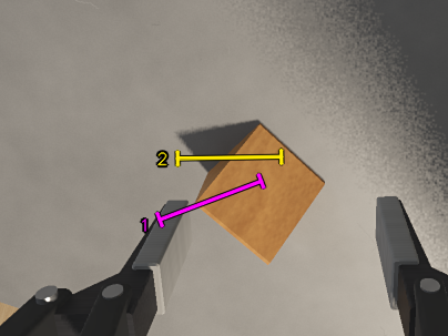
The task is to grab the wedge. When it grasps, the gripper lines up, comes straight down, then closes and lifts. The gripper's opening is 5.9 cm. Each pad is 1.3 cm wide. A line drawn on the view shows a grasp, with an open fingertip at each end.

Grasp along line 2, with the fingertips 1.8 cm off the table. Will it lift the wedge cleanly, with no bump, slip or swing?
No.
